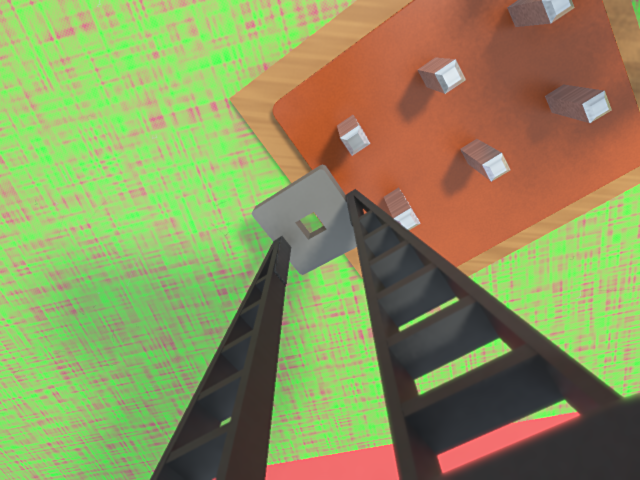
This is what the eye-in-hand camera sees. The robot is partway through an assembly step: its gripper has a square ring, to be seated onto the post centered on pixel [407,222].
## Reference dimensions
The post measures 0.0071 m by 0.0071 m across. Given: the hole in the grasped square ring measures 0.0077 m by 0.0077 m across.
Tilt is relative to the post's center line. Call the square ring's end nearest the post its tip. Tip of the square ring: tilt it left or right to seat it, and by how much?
Left by 8°

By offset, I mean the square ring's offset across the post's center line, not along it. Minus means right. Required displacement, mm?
-32 mm

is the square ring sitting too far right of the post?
no

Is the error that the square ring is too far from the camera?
No

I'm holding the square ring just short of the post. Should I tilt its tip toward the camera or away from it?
Away from the camera.

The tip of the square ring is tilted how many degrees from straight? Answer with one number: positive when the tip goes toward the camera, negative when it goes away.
+3°

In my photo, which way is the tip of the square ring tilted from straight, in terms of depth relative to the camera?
Toward the camera
